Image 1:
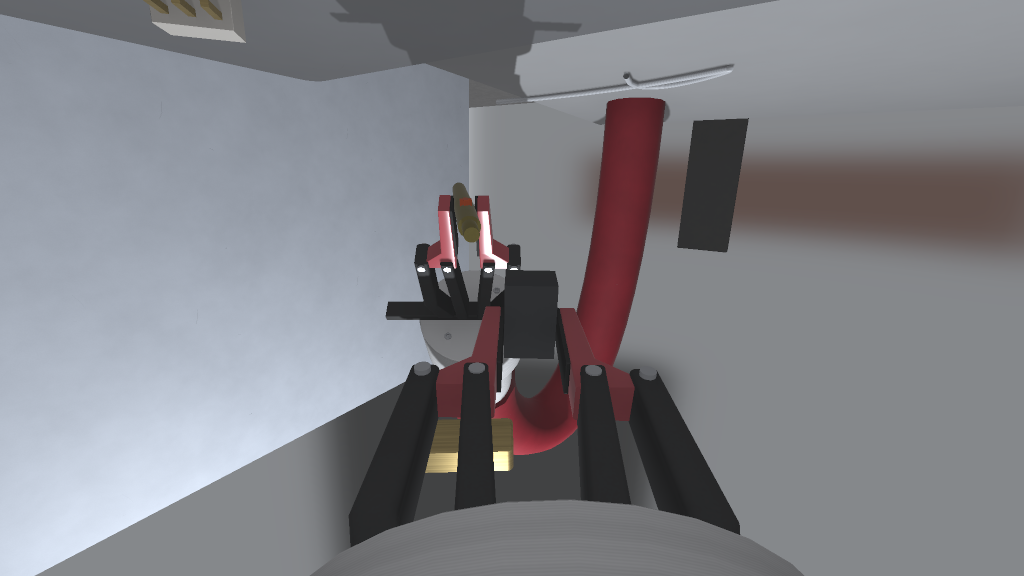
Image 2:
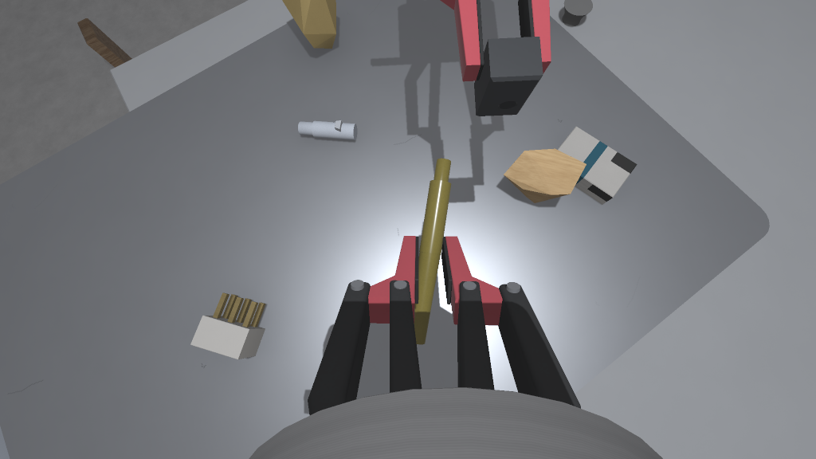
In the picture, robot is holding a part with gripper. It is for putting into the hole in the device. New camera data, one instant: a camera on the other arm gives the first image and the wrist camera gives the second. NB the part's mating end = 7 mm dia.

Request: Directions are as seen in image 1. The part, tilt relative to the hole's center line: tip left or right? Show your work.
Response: Tip at (471, 235)
50 mm back along its center line: (463, 204)
If it were straight, that would be at (481, 207)
The difference has a component of 18.1 px left
At about 1.89 px/mm, that's 18.1 / 1.89 = 9.6 mm
Its rear end leans asin(9.6 / 50) = 11° that way, so its tip points right
Answer: Right

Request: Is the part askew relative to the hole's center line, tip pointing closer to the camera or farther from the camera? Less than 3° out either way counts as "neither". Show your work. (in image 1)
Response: Tip at (471, 235)
50 mm back along its center line: (463, 204)
If it were straight, that would be at (481, 207)
The difference has a component of 2.0 px closer to the camera
At about 1.87 px/mm, that's 2.0 / 1.87 = 1.1 mm
Its rear end leans asin(1.1 / 50) = 1° that way, so its tip points farther from the camera
Answer: neither

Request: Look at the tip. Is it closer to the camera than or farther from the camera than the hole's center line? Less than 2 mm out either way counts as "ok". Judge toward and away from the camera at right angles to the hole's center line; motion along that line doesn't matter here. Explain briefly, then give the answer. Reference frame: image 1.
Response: Image 1: tip at (471, 235), hole at (534, 293)
Image 2: tip at (444, 160), hole at (507, 105)
Let g be the gap along the axis, d the offset away from image 1's camera, and s the offset to the right in image 1
s ≈ -28.0 mm
In image 1 it looks 26.6 mm out along the axis: 0.42 g - 0.89 d - 0.18 s = 26.6
In image 2 it looks 19.6 mm out along the axis: 0.9 g - 0.42 d + 0.09 s = 19.6
Solving: g = 17.0 mm, d = -16.2 mm
Answer: Closer
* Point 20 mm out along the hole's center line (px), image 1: (533, 274)
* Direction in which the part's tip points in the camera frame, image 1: [0.18, 0.44, -0.88]
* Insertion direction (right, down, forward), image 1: [-0.01, 0.41, -0.91]
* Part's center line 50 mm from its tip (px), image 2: (428, 264)
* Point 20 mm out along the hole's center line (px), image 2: (511, 150)
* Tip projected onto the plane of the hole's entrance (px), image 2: (442, 126)
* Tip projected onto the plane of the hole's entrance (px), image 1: (467, 247)

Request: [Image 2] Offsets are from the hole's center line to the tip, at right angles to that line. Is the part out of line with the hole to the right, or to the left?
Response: left

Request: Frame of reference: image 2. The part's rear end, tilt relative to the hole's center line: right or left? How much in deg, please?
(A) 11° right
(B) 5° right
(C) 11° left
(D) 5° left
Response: C

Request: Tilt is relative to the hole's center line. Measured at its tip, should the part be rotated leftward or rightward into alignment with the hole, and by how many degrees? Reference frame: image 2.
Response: Leftward, 11°
